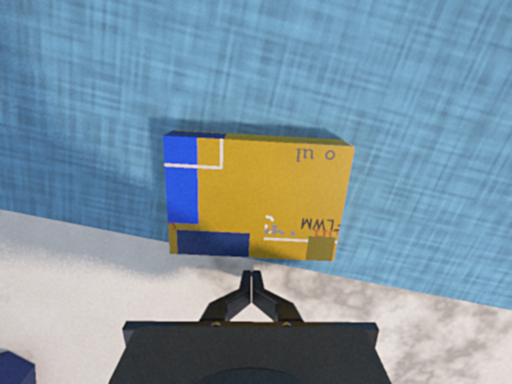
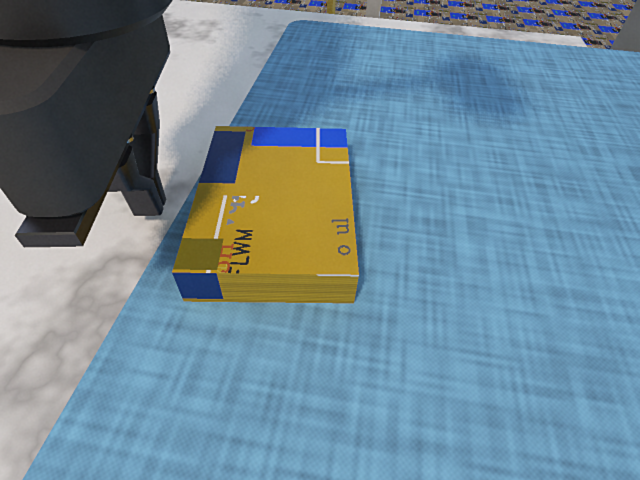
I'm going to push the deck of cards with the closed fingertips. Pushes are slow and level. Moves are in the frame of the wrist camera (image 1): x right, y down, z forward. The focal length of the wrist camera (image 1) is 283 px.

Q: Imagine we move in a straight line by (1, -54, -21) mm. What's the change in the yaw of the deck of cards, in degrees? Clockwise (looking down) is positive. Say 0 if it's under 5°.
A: 0
